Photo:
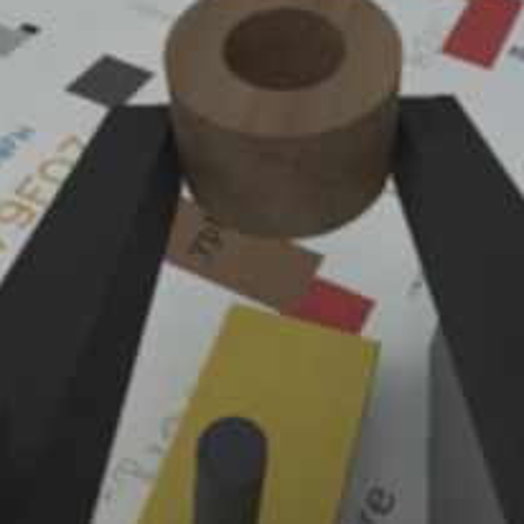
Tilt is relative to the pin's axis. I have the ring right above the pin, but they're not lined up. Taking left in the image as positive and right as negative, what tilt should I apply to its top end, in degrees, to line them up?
-6°

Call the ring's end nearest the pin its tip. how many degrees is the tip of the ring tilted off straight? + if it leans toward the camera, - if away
-5°

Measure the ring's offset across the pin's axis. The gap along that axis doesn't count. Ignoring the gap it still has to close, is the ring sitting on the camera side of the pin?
No

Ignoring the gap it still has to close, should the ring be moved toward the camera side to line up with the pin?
Yes

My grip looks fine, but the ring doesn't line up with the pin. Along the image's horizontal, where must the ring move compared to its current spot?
To the left of it.

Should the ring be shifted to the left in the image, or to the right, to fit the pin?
It should be shifted to the left.

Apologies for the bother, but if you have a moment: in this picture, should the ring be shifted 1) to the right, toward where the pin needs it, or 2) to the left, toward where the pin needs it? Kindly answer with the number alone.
2
